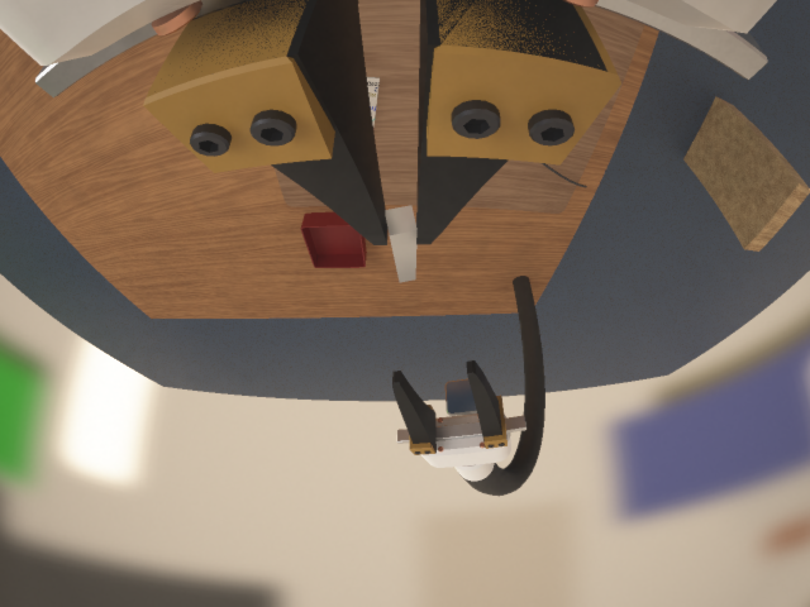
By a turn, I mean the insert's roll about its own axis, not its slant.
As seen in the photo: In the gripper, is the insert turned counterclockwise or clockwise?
counterclockwise

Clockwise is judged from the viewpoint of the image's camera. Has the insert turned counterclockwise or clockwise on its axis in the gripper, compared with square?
counterclockwise
